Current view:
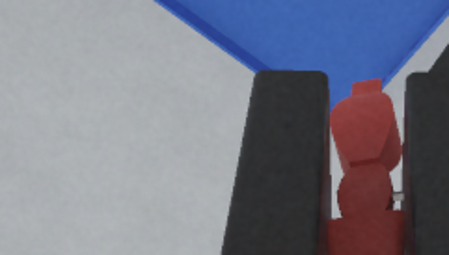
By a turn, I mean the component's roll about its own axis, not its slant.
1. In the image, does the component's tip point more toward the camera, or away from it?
away
